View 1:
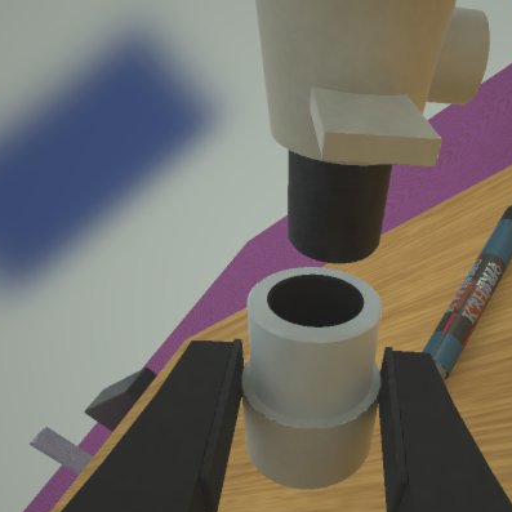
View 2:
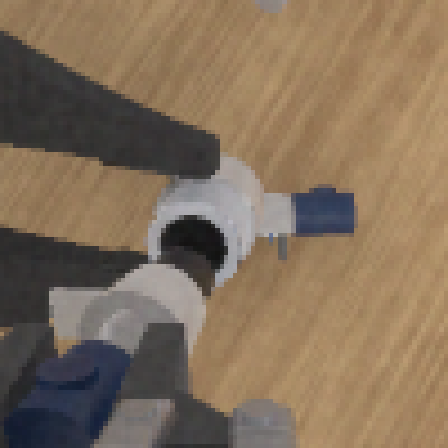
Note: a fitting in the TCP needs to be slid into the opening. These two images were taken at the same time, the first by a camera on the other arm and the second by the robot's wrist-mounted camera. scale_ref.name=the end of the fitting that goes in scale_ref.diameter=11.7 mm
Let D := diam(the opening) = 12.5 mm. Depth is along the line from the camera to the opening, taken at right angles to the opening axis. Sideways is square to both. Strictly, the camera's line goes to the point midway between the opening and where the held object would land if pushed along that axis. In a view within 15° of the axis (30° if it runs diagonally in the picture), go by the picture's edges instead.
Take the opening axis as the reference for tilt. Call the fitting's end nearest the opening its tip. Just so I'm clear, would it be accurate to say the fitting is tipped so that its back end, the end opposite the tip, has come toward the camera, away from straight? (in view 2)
No

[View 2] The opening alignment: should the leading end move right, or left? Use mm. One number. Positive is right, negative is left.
-1

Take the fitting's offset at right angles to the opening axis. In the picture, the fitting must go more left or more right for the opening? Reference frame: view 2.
More left

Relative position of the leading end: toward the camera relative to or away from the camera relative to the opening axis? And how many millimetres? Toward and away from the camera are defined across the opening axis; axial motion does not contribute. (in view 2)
away, 2 mm

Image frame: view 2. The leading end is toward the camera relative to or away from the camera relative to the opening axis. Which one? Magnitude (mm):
away, 2 mm

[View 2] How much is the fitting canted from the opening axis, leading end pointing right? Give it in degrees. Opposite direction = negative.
+6

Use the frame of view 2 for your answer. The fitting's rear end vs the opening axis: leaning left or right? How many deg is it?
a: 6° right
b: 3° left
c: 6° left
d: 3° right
c
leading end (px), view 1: (333, 238)
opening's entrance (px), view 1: (316, 298)
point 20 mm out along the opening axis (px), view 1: (323, 150)
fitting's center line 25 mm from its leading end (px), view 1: (354, 4)
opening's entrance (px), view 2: (193, 247)
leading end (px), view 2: (185, 275)
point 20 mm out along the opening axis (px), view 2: (173, 289)
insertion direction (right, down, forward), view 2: [0.04, -0.50, 0.87]
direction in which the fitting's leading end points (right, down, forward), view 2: [0.15, -0.49, 0.86]
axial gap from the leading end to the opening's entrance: 9 mm
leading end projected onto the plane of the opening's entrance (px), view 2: (193, 257)
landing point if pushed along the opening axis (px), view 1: (329, 298)

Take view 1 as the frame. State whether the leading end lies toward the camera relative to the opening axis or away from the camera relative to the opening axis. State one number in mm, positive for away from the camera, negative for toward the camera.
0
